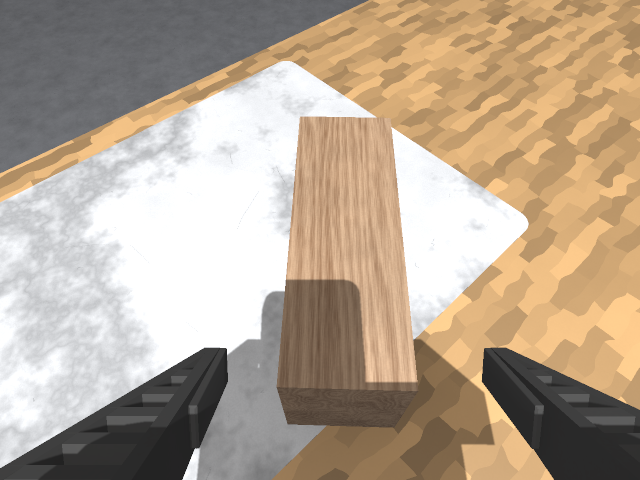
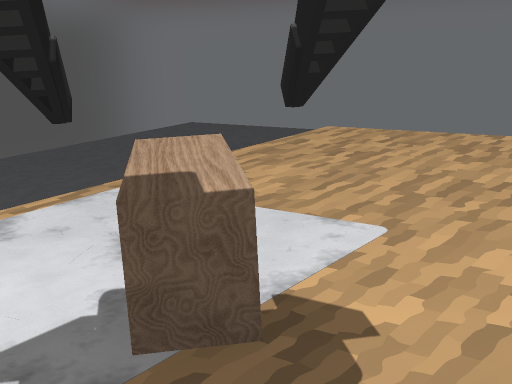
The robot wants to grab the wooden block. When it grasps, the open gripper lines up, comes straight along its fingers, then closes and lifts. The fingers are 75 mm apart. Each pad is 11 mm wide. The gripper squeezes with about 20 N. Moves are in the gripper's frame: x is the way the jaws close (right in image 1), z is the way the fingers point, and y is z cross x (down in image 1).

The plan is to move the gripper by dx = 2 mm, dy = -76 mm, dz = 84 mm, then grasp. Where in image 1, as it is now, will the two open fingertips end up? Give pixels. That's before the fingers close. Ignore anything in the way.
(266, 124) and (429, 123)

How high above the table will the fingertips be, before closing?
92 mm

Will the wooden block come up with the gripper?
No.
